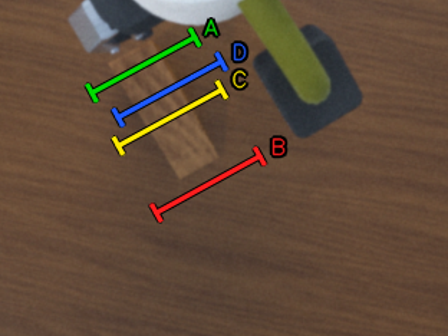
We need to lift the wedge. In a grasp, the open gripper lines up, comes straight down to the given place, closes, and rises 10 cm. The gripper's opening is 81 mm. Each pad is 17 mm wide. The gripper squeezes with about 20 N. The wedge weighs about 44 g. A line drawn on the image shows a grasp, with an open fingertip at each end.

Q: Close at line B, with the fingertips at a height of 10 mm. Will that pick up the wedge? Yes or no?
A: No
